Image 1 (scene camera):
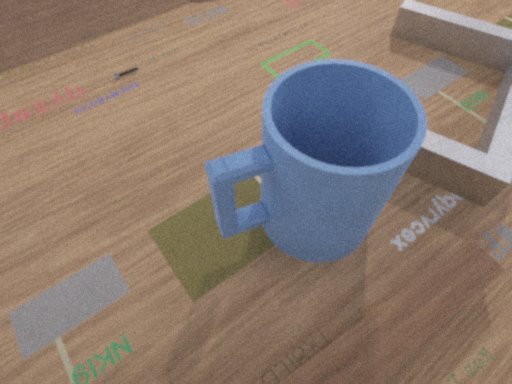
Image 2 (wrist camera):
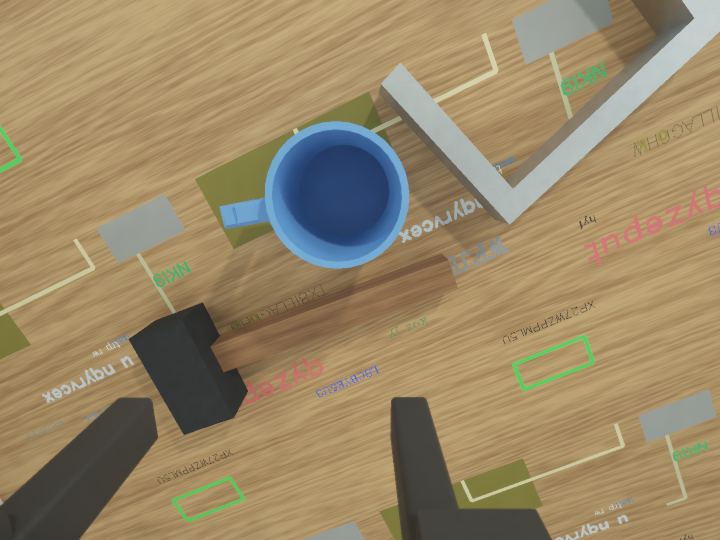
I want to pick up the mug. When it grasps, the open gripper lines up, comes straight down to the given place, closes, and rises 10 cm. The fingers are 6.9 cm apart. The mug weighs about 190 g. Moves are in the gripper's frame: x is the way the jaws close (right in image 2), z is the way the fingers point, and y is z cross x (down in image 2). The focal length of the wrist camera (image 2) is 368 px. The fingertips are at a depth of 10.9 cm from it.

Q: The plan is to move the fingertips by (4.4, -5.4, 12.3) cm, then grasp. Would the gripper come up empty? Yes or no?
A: No
